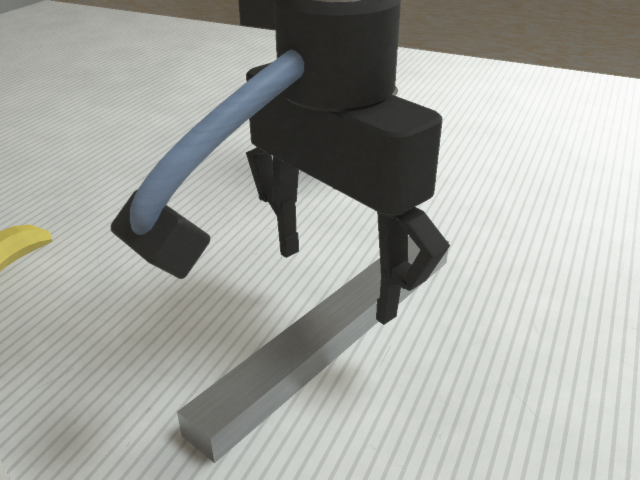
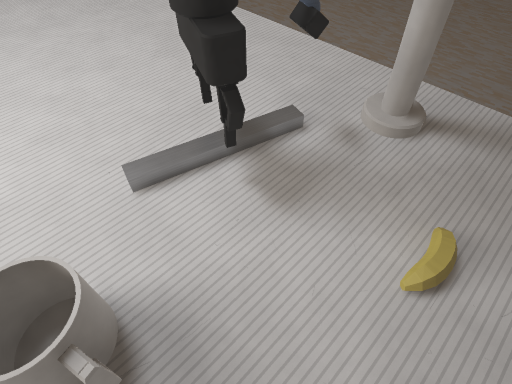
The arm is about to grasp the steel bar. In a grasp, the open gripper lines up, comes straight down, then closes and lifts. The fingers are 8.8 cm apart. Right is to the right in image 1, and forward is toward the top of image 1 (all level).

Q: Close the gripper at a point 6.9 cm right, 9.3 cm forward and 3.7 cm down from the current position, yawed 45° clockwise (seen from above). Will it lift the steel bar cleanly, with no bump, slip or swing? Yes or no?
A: No
